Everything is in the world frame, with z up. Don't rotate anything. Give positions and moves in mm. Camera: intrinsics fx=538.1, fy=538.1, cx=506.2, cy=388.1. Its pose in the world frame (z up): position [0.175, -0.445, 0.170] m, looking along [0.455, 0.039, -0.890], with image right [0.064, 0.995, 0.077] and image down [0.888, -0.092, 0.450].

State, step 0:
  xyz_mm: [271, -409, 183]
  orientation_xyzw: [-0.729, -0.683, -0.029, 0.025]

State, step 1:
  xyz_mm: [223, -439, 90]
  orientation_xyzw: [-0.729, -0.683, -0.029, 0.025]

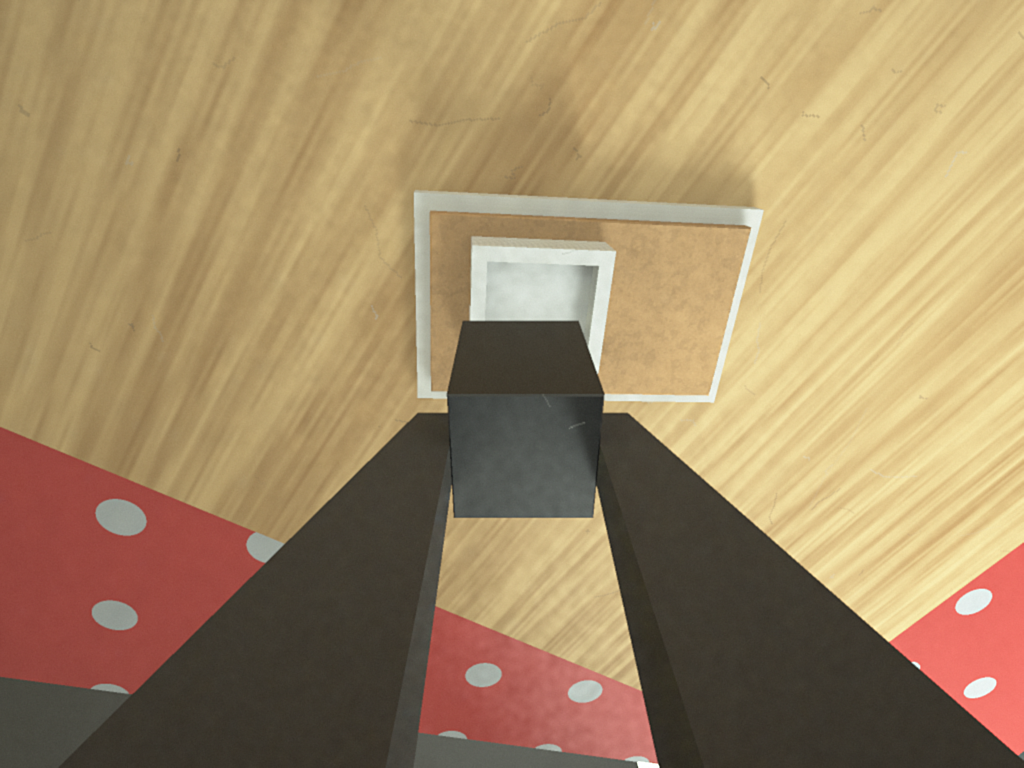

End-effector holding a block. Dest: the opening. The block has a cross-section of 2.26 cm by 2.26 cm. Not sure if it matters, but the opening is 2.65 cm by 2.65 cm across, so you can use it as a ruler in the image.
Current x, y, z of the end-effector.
[223, -439, 90]
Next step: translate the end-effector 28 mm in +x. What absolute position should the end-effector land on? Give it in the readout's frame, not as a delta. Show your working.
Now at [223, -439, 90]
Move by [28, 0, 0]
x: 223 + 28 = 251
y: -439 + 0 = -439
z: 90 + 0 = 90
=> [251, -439, 90]
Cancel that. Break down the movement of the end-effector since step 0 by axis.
[-48, -30, -93]
